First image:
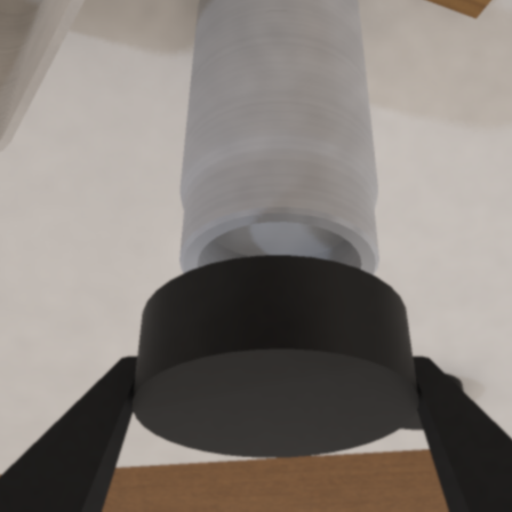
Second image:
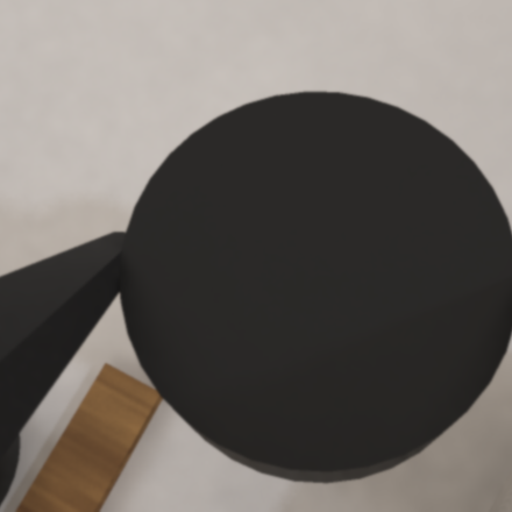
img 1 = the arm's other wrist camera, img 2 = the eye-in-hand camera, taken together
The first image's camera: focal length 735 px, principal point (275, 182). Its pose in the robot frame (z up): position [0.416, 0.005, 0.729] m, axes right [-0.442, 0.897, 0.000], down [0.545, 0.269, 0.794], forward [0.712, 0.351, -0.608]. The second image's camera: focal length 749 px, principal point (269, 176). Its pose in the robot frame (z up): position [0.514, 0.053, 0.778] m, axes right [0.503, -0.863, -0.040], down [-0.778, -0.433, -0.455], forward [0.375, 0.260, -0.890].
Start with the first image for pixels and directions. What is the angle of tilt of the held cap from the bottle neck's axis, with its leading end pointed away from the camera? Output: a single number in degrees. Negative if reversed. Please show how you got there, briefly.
If it were straight, the held cap would be seen about 64° from end-on
It's seen about 63° from end-on
Its back end leans 64 - 63 = 1° towards the camera, so its leading end points away from the camera
Answer: +1

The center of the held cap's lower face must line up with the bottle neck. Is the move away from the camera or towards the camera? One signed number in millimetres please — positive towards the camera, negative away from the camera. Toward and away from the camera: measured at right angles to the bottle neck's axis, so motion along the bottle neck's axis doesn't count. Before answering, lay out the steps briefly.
The first image: leading end at (274, 325), bottle neck at (279, 268)
The second image: leading end at (316, 298), bottle neck at (312, 252)
Let g be the gap along the axis, d the offset away from the first image's camera, and s the offset to the right in the first image
s ≈ -1.2 mm
In the first image it looks 12.6 mm out along the axis: 0.86 g + 0.51 d = 12.6
In the second image it looks -7.8 mm out along the axis: 0.36 g + 0.93 d + 0.01 s = -7.8
Solving: g = 25.5 mm, d = -18.2 mm
Answer: -18.2
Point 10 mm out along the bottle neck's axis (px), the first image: (279, 302)
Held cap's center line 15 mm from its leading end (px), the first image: (275, 390)
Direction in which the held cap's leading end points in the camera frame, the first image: [-0.01, -0.79, 0.62]
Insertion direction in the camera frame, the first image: [0.00, -0.79, 0.61]
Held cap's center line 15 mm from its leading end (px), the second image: (316, 269)
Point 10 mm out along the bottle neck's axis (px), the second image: (312, 234)
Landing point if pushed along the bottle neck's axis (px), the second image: (314, 338)
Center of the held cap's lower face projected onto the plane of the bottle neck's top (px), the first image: (274, 229)

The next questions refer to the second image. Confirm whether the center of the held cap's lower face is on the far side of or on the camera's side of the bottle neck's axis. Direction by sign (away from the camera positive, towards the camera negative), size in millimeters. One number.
-18.3

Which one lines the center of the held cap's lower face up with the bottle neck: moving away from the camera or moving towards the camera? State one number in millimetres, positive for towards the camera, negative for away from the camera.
-18.3
